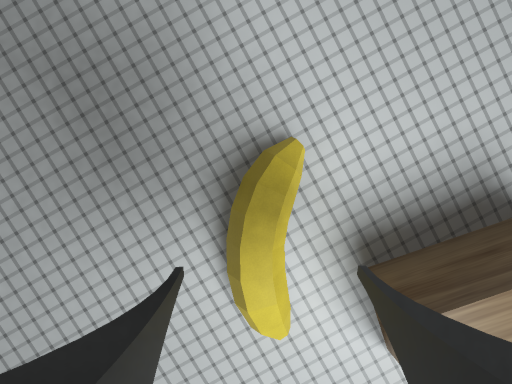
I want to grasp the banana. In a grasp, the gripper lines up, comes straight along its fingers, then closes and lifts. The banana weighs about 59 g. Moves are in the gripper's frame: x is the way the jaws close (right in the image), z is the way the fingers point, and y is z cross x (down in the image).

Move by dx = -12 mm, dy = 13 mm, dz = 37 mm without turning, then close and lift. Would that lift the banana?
Yes

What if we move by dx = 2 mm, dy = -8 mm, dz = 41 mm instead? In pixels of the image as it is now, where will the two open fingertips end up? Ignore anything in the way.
[205, 211] and [332, 211]

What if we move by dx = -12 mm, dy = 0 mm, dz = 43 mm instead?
[181, 223] and [305, 223]

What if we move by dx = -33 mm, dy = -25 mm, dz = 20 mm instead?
[116, 195] and [275, 195]

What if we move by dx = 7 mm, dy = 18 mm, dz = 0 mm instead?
[203, 306] and [366, 304]

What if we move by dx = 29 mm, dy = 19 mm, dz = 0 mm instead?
[254, 307] and [415, 305]

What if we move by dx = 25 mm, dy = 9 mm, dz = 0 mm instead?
[245, 289] and [412, 287]

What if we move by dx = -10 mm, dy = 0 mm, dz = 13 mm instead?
[167, 253] and [323, 252]

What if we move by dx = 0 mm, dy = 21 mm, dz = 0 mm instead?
[187, 311] and [350, 309]
